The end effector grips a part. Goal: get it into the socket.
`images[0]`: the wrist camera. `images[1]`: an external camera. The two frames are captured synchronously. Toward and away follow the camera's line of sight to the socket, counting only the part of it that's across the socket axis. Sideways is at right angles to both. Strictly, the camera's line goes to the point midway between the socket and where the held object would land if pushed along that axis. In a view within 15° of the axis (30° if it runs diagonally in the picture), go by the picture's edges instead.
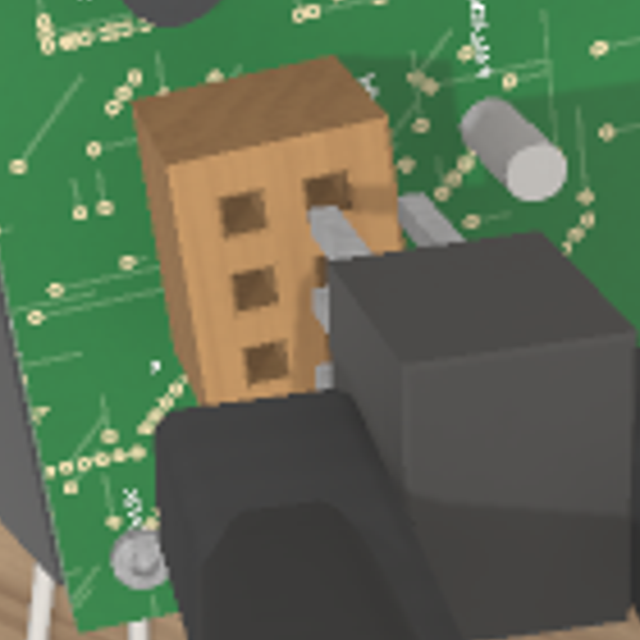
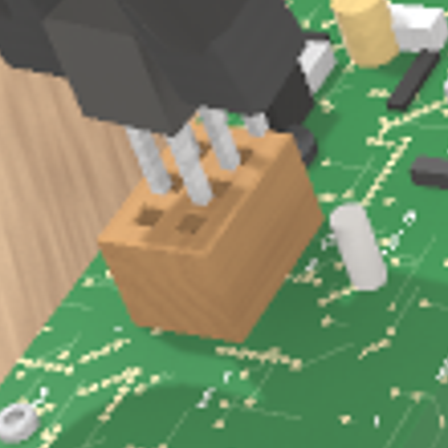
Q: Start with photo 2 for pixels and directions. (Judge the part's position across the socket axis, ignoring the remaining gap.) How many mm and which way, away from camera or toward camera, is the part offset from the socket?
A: 2.1 mm toward the camera.
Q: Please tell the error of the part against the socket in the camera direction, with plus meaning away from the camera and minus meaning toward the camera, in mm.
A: -2.1 mm
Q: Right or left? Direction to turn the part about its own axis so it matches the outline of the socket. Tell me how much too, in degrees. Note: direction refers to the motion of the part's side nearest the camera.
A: 5.2° right
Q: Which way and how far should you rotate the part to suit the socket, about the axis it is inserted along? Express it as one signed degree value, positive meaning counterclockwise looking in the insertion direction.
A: +5.2°
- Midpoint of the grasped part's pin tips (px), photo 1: (368,292)
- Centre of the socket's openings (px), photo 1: (299,282)
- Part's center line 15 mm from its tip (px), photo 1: (454,409)
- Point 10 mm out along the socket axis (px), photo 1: (343,352)
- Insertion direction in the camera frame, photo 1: [-0.02, -0.39, 0.92]
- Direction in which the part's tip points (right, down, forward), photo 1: [-0.04, -0.40, 0.91]
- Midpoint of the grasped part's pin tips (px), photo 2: (210,159)
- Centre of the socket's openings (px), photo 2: (194,183)
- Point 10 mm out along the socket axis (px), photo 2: (163,110)
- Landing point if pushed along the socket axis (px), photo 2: (221,186)
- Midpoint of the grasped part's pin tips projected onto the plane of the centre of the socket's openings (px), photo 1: (351,268)
